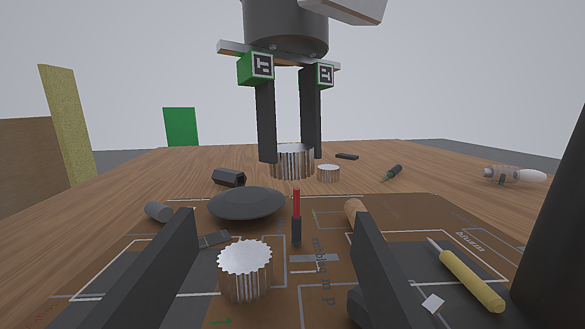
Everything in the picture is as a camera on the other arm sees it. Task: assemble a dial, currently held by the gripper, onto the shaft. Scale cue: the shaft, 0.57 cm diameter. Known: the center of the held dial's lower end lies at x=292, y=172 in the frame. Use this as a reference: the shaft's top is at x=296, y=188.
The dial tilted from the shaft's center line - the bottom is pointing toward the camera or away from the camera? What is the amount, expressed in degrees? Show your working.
If it were straight, the dial would be seen about 73° from end-on
It's seen about 71° from end-on
Its upper end leans 73 - 71 = 2° toward the camera, so its bottom points away from the camera
=> 2° away
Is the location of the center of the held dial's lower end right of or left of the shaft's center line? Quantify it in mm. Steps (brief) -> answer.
Bottom at x=292, y=172, shaft at x=296, y=188
Gap along the axis ≈ 13.2 mm
Pushed straight on, it lands at x=292, y=188
Its miss has a component of 4.3 px left
Scale that way ≈ 1.22 px/mm
Offset = 4.3 / 1.22 = 3.5 mm
=> 3.5 mm left
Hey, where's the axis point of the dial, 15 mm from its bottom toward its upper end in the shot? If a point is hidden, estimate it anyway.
x=291, y=154
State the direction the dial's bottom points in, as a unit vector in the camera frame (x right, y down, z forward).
[0.05, 0.96, 0.29]
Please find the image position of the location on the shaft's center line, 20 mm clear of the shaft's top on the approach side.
x=296, y=165
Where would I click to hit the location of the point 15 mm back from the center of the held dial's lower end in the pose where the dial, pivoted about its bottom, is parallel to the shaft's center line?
x=292, y=154
